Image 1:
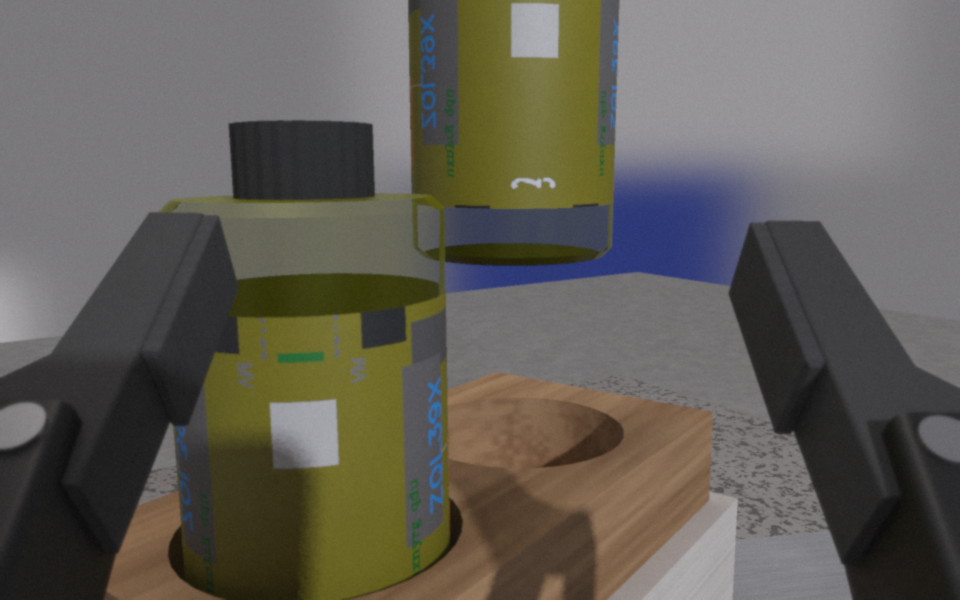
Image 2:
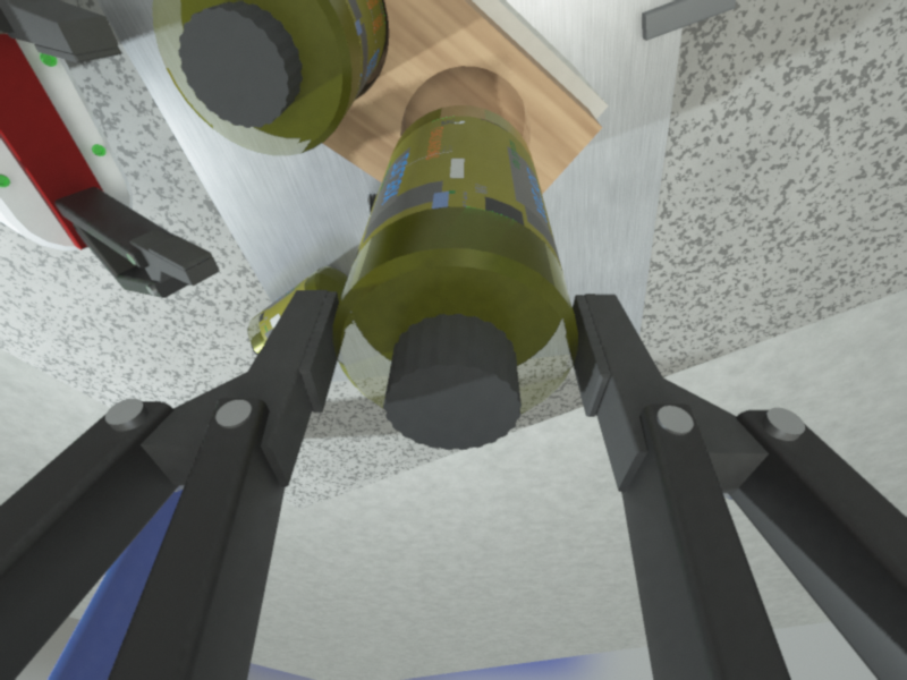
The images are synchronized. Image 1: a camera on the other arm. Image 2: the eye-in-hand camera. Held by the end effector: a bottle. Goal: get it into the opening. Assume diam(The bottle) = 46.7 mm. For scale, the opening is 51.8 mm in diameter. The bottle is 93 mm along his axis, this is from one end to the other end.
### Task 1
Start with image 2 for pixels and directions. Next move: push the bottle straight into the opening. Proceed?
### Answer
Yes. It's lined up and straight, so guide it straight in.
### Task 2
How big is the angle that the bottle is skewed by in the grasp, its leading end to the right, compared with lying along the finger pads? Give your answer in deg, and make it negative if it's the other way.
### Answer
1
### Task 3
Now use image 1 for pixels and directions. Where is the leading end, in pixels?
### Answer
[511, 253]
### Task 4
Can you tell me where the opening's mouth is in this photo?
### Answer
[518, 428]
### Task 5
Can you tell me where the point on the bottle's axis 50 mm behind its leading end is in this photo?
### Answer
[512, 32]
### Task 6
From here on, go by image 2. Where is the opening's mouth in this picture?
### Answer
[465, 140]
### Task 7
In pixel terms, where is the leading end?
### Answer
[461, 182]
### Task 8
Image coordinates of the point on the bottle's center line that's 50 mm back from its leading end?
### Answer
[457, 269]
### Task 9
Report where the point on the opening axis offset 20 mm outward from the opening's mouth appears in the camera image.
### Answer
[465, 159]
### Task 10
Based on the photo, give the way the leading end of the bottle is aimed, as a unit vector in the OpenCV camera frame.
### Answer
[0.03, -0.68, 0.73]
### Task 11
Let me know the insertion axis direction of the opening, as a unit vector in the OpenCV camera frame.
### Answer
[0.01, -0.68, 0.74]
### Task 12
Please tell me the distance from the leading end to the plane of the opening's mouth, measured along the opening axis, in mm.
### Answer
43.9 mm
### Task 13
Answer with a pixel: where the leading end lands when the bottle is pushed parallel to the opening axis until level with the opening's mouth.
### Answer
[461, 136]
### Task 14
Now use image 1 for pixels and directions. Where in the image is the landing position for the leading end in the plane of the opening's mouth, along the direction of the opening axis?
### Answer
[512, 430]
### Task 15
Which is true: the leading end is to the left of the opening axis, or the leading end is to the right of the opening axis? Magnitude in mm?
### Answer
Left, 1.6 mm
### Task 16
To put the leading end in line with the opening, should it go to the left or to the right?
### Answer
Right
